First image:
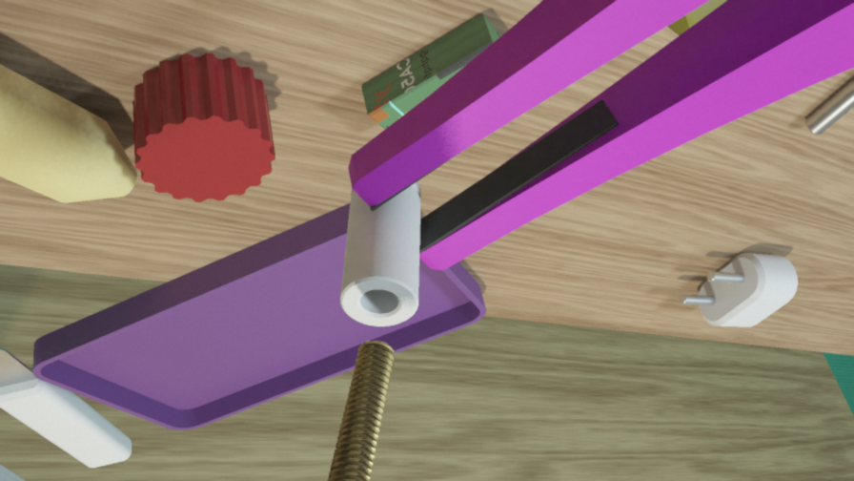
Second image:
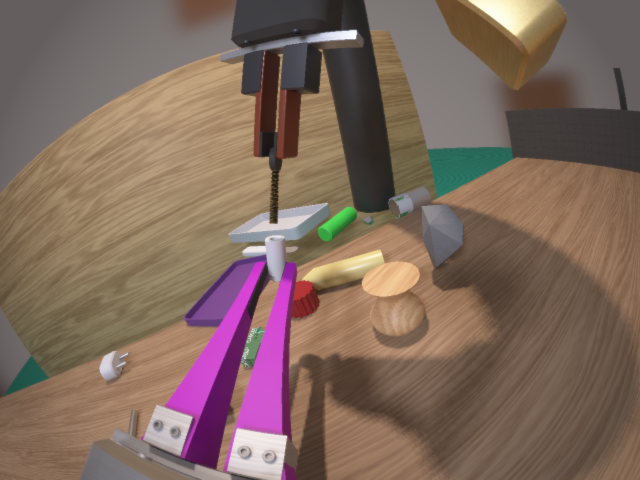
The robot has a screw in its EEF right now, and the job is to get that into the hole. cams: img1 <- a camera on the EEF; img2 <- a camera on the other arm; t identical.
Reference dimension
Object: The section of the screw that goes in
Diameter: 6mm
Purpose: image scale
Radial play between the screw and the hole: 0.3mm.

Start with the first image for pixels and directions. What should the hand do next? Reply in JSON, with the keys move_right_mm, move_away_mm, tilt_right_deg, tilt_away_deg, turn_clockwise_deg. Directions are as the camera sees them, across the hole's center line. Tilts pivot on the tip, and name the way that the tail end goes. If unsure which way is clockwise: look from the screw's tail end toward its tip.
{"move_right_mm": -0.1, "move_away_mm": 0.2, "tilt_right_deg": 7, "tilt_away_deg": 0, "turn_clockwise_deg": 0}
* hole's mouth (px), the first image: (379, 303)
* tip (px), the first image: (377, 350)
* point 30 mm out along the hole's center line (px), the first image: (369, 465)
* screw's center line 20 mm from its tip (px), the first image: (352, 461)
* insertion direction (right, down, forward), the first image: [0.01, -0.73, 0.68]
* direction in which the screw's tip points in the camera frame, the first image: [0.14, -0.72, 0.68]
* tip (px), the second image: (273, 223)
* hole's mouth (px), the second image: (274, 238)
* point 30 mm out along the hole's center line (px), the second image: (271, 191)
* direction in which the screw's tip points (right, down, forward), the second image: [-0.06, 0.97, 0.23]
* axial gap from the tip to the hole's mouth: 9.8 mm
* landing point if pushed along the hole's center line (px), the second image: (274, 238)
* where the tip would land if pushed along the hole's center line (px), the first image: (380, 303)
